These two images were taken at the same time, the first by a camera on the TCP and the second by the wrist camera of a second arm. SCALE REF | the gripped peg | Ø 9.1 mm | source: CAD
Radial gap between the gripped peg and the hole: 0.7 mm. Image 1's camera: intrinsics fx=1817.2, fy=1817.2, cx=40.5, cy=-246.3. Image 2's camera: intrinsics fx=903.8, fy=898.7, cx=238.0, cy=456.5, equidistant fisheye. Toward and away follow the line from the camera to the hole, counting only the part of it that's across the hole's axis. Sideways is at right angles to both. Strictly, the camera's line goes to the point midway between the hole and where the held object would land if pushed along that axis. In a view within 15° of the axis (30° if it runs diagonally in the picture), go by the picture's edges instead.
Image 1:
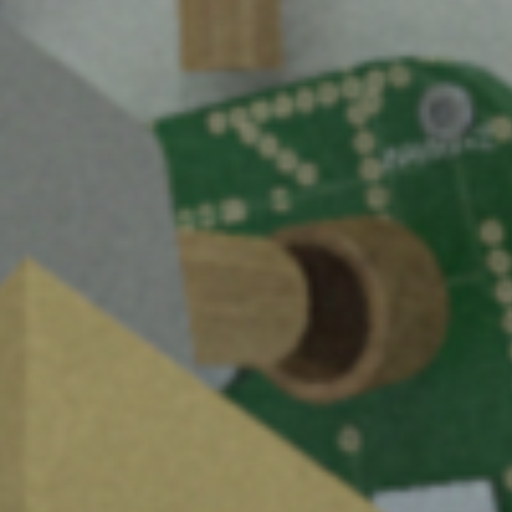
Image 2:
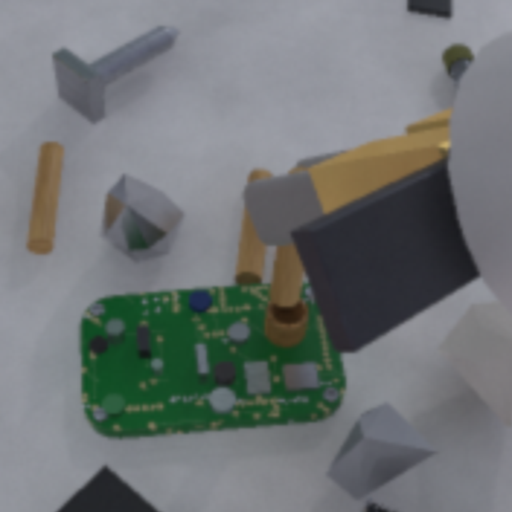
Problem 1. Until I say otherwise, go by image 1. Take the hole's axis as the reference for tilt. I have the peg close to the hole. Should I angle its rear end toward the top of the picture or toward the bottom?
Bottom
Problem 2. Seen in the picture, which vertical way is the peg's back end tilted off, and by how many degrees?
Up, 7°
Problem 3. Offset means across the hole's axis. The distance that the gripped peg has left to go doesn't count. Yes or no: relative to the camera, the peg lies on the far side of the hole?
Yes
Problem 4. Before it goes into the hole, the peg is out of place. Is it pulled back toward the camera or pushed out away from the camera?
Pushed out
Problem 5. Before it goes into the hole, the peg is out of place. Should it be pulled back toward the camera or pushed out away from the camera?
Pulled back
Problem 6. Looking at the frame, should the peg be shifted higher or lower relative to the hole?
Lower
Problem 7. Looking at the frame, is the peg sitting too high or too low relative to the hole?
Too high
